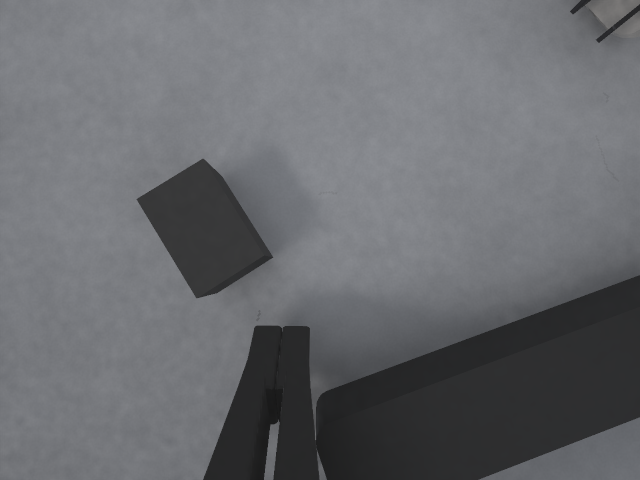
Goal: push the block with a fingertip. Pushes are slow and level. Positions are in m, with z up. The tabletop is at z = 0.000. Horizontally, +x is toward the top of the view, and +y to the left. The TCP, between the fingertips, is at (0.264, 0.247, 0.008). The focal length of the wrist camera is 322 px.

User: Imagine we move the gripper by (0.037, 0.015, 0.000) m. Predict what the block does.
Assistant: It slides, and turns counterclockwise by about 20° (seen from above).

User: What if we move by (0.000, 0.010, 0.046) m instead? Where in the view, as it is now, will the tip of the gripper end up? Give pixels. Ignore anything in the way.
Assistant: (196, 412)

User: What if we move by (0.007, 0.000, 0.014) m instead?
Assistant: (278, 330)
